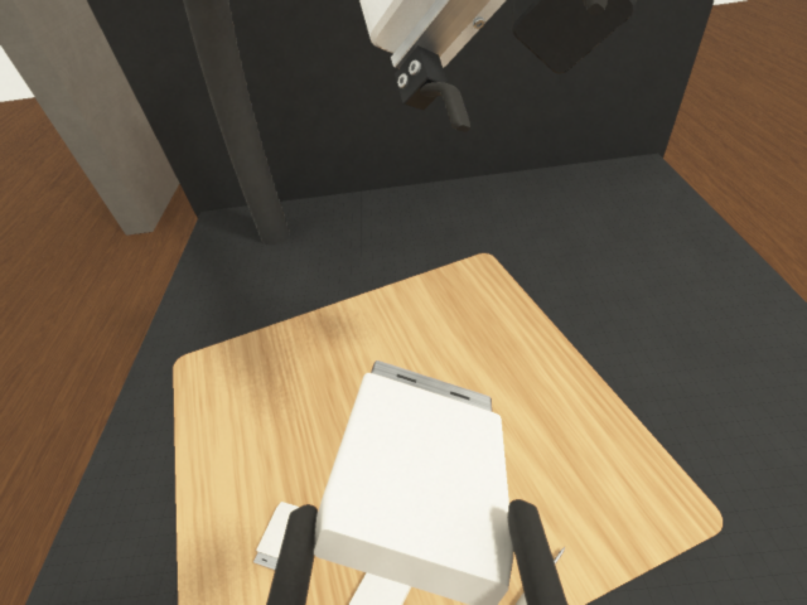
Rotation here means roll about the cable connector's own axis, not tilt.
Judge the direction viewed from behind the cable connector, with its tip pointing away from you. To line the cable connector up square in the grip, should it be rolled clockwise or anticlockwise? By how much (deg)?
18 deg anticlockwise
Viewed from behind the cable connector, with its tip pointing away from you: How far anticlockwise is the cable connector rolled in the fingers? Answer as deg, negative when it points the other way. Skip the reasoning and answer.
-18
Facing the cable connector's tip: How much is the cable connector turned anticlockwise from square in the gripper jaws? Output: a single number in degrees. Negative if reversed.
18
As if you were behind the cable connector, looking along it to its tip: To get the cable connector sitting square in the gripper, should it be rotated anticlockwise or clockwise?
anticlockwise
